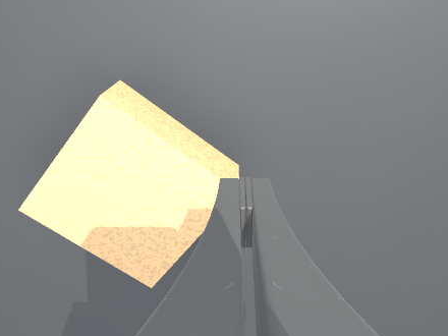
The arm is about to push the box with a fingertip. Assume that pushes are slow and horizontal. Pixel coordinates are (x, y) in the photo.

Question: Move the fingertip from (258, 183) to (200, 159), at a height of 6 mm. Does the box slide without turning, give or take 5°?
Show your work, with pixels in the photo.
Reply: In the photo, it goes mostly left.
The center of mass is at (136, 186). Projected to the push's height, it's at (140, 176).
The push's line passes above the center of mass.
Pushing left, above the center of mass, turns it counterclockwise.
Answer: No.
